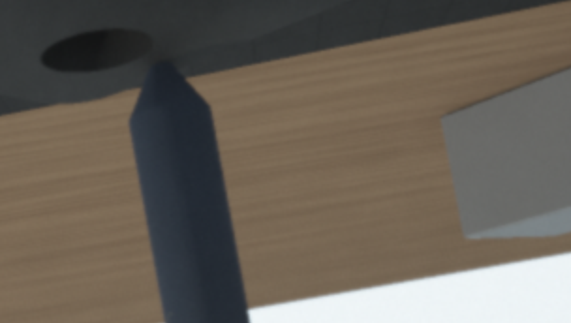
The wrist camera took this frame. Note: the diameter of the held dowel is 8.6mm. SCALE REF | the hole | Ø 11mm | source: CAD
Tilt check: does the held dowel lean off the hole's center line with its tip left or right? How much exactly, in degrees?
0.0°

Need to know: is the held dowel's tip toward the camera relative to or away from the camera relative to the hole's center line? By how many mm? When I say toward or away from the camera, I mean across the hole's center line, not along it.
away, 7 mm

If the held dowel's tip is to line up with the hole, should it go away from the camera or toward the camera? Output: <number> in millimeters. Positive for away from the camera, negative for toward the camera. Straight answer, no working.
-7
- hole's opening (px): (97, 51)
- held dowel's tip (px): (160, 66)
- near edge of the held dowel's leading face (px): (160, 62)
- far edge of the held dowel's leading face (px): (161, 70)
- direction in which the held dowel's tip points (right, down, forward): [-0.18, -0.98, 0.04]
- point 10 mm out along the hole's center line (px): (115, 153)

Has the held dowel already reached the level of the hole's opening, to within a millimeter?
yes
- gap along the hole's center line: 0 mm
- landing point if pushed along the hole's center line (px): (160, 65)
